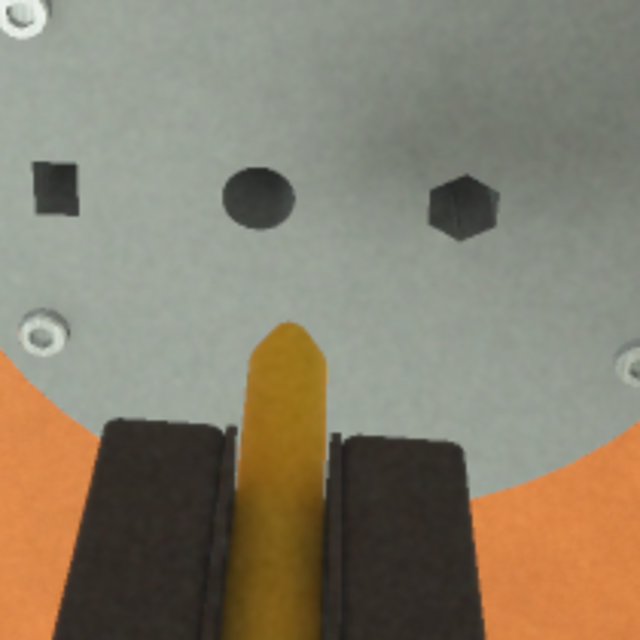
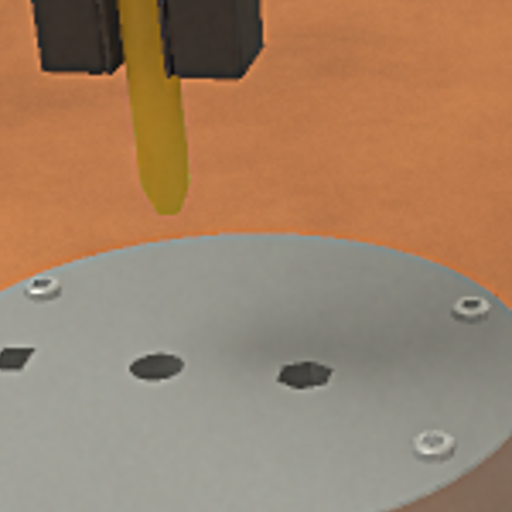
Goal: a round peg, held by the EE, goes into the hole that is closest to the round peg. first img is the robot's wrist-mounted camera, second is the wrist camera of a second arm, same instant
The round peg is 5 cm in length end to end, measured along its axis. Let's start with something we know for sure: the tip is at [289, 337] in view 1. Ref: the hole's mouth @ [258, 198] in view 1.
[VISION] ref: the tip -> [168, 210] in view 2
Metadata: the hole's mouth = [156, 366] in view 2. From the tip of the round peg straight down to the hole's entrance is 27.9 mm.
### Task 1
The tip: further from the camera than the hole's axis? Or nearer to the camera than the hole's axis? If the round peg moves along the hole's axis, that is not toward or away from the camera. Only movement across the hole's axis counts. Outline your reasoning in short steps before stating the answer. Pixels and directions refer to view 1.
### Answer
View 1: tip at [289, 337], hole at [258, 198]
View 2: tip at [168, 210], hole at [156, 366]
Let g be the gap along the axis, d the offset away from view 1's camera, and s the offset to the right in view 1
s ≈ 4.9 mm
In view 1 it looks 14.0 mm out along the axis: 0.53 g + 0.85 d - 0.02 s = 14.0
In view 2 it looks 24.1 mm out along the axis: 0.88 g - 0.44 d - 0.17 s = 24.1
Solving: g = 27.9 mm, d = -0.8 mm
=> nearer
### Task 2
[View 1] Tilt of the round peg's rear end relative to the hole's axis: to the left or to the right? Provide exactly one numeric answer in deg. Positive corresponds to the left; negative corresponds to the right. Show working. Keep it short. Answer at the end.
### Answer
Tip at [289, 337]
30 mm back along its center line: [275, 559]
If it were straight, that would be at [275, 560]
The difference has a component of 0.2 px to the right
At about 11.91 px/mm, that's 0.2 / 11.91 = 0.0 mm
Its rear end leans asin(0.0 / 30) = 0° that way
=> 0
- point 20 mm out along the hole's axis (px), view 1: [247, 294]
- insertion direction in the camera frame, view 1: [0.05, -0.43, 0.90]
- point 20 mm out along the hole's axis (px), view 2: [143, 256]
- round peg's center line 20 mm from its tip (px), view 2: [154, 86]
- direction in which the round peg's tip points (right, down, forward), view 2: [0.02, 0.79, 0.61]
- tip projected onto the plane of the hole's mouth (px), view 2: [186, 366]
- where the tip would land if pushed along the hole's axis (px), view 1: [298, 197]
